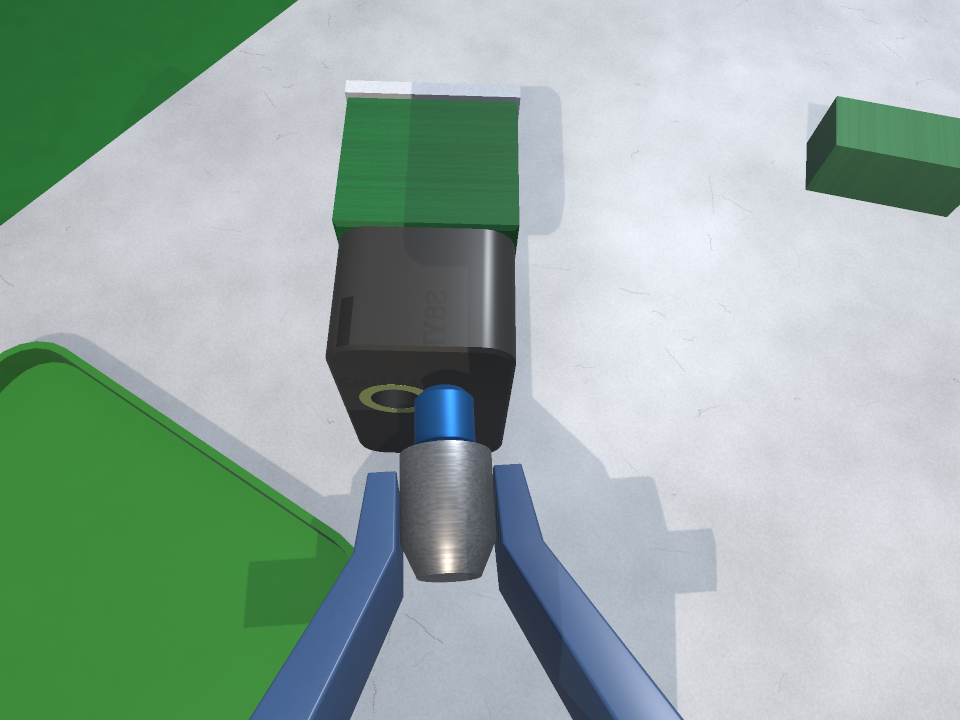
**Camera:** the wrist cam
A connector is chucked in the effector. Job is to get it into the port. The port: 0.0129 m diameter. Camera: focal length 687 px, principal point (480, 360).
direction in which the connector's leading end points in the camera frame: [-0.05, -0.90, 0.43]
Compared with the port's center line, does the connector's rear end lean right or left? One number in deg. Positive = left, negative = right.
-4
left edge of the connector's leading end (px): (423, 392)
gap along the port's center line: 8.4 mm
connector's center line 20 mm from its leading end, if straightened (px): (440, 483)
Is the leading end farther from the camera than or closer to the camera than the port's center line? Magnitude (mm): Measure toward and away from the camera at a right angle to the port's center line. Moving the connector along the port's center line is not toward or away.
26.1 mm closer
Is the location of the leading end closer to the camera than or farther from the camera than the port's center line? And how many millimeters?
26.1 mm closer
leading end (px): (443, 392)
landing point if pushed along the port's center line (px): (444, 357)
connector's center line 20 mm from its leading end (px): (446, 483)
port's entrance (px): (396, 399)
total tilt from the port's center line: 4°
